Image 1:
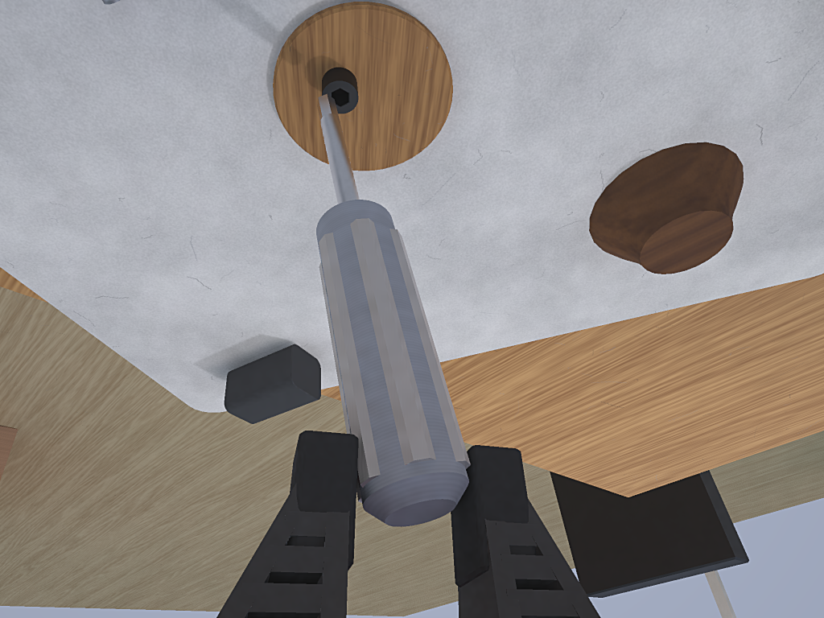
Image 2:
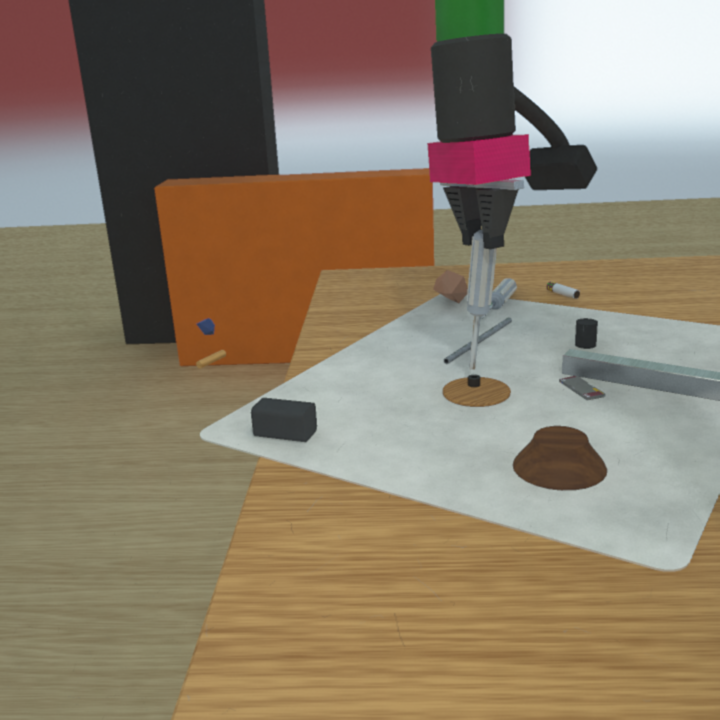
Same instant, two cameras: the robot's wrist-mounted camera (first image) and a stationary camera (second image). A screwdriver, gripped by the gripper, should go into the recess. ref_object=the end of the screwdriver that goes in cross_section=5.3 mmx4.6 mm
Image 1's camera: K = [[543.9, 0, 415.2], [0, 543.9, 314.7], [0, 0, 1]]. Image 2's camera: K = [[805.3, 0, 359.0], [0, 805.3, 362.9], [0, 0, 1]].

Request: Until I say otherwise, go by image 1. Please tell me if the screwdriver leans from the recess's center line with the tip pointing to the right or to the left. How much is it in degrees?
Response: Left, 7°
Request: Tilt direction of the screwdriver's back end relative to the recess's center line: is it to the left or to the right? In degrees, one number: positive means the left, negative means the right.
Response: -7
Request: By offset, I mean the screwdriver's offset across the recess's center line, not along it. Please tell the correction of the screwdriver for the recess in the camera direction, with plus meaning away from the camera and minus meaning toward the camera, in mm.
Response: +2.1 mm
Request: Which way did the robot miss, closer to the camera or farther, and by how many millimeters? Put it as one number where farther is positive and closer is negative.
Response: -2.1 mm
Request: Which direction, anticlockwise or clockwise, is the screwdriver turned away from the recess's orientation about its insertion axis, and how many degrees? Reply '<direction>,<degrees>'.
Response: clockwise,9
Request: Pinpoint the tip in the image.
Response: [325, 101]
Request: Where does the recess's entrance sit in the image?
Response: [340, 97]
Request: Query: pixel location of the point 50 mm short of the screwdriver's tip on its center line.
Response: [353, 222]
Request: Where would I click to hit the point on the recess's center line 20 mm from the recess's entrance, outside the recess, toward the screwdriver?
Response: [342, 138]
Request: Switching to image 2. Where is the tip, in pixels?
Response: [472, 368]
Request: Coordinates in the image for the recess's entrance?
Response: [474, 376]
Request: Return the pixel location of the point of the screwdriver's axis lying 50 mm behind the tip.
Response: [477, 313]
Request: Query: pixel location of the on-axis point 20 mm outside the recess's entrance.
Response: [474, 354]
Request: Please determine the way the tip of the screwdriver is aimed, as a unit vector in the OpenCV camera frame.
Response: [-0.03, 0.90, 0.45]
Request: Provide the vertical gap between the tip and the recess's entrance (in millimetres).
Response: 5.6 mm
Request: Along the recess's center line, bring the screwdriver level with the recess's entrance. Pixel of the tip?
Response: [472, 374]
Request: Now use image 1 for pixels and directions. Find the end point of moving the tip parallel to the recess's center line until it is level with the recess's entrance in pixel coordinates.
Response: [325, 91]
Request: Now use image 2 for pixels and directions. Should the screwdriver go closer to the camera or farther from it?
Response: Closer
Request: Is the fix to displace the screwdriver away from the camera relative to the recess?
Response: No
